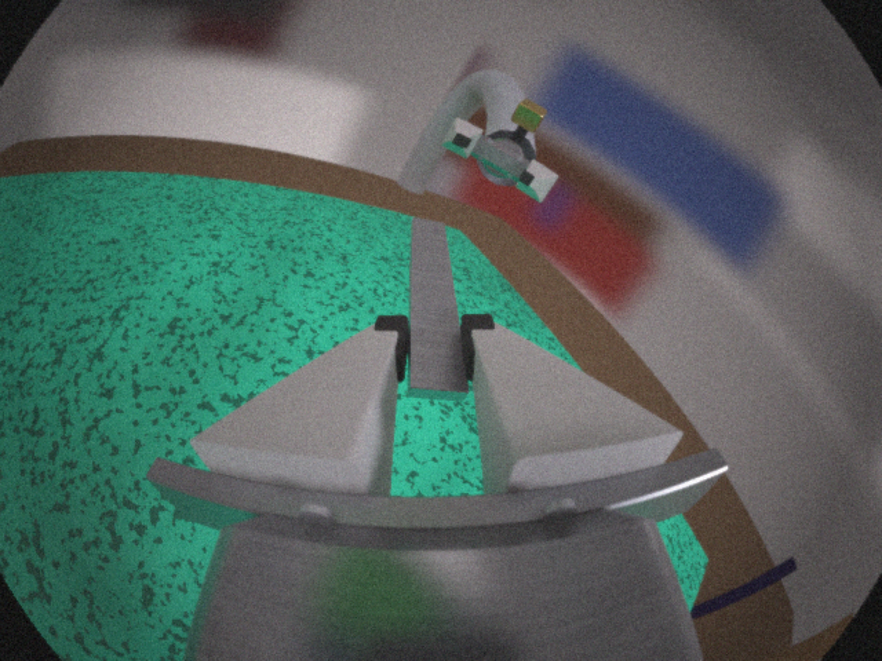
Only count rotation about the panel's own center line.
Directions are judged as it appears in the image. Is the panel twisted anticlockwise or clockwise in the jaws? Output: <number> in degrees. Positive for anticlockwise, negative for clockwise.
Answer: -14
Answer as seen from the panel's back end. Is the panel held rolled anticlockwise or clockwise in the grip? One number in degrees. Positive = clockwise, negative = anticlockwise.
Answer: 14
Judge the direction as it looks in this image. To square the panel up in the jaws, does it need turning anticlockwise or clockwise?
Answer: Anticlockwise
